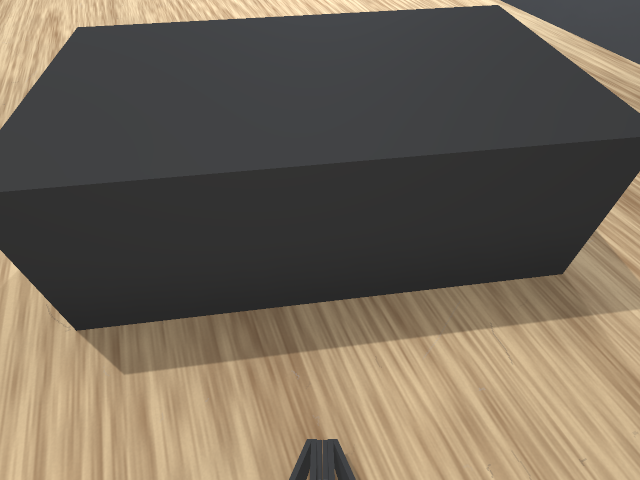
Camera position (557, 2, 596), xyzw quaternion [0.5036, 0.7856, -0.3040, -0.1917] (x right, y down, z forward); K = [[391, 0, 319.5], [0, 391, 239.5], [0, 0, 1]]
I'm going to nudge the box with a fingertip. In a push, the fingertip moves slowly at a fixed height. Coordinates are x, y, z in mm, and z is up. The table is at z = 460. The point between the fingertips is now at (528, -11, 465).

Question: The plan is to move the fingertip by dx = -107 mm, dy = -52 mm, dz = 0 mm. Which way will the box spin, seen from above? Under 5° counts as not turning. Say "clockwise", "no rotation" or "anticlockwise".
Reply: no rotation

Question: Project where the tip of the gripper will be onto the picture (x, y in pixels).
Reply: (317, 193)

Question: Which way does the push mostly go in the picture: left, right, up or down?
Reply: up

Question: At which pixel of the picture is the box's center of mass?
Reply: (313, 147)

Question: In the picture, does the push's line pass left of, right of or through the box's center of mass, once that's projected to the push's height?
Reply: Through it

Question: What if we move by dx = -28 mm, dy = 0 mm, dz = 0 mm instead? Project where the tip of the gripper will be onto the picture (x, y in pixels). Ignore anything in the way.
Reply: (355, 369)

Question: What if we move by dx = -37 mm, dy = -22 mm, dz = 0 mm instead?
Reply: (309, 324)

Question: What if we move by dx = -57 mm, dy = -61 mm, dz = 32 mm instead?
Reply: (237, 202)

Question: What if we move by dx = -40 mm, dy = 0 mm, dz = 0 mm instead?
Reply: (367, 341)

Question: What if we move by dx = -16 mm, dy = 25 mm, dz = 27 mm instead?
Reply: (435, 402)
